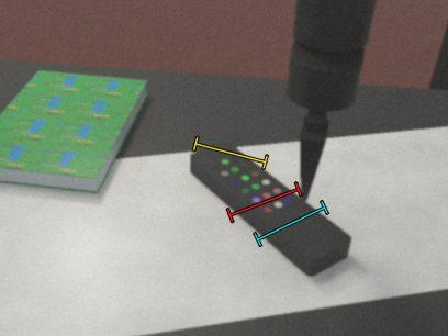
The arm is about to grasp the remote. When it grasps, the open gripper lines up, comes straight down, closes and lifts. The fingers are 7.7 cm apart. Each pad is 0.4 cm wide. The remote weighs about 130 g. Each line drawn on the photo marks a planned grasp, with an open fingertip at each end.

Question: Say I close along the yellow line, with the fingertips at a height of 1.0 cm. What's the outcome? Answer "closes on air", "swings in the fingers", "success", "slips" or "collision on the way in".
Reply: slips
